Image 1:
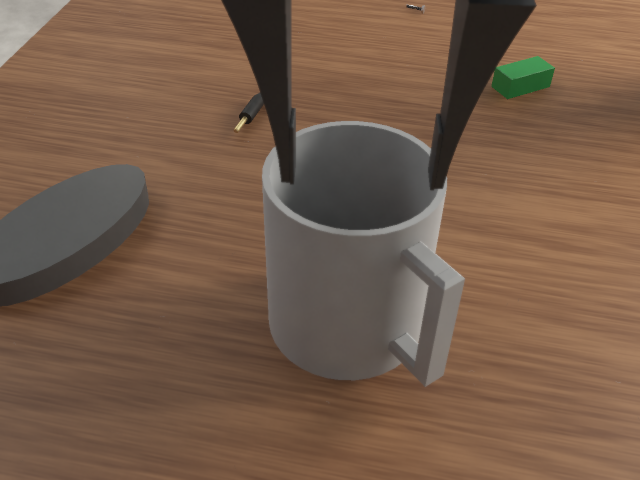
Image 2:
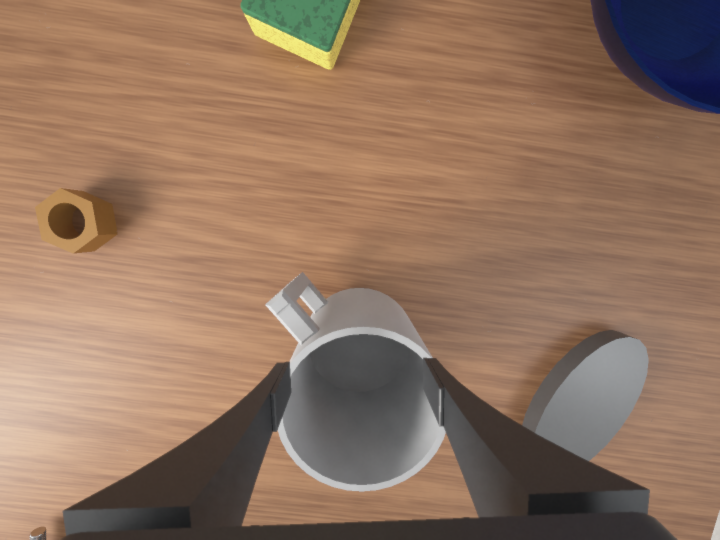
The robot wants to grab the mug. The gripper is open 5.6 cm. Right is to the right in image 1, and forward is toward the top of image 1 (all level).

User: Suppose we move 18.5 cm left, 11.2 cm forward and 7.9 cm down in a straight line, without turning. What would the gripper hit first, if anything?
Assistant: The mug
